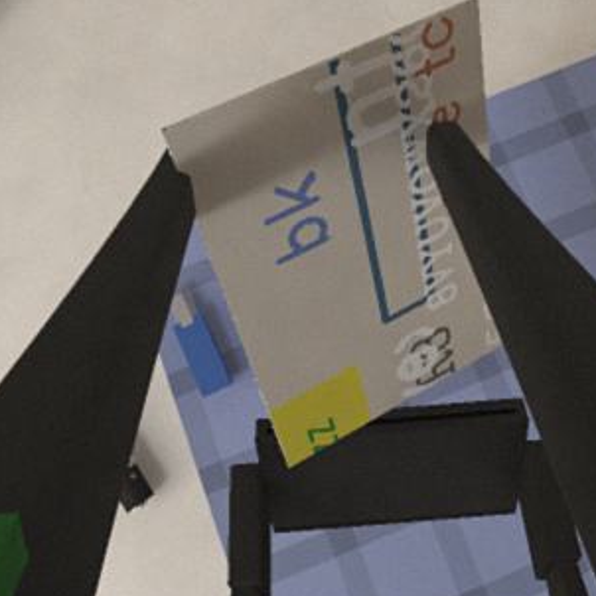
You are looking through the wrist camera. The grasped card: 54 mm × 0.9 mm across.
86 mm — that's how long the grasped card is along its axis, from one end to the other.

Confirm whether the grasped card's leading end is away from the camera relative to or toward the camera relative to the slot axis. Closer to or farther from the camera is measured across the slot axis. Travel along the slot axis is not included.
away

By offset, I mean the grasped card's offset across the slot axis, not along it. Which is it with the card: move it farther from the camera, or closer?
Move it closer to the camera, 1.6 mm.

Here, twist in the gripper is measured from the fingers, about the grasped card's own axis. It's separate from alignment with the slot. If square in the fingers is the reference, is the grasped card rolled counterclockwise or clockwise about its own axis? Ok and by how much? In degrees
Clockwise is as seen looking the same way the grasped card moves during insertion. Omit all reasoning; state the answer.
counterclockwise, 25 degrees

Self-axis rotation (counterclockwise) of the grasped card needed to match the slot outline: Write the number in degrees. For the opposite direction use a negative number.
-25

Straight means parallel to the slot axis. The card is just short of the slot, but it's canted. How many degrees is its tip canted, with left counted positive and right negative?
-6°

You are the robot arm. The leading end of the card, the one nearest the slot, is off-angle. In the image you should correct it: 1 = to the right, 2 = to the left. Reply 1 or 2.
2

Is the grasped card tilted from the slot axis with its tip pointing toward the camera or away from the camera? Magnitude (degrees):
away, 1 degree

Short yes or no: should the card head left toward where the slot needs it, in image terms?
Yes
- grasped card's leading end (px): (399, 402)
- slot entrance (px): (390, 419)
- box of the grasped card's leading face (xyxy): [293, 345, 497, 464]
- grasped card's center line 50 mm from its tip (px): (364, 233)
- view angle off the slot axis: 35 degrees
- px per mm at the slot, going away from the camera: 4.0
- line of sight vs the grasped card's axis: 36 degrees
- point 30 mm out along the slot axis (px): (387, 327)
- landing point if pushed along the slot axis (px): (399, 413)
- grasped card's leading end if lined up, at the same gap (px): (390, 408)
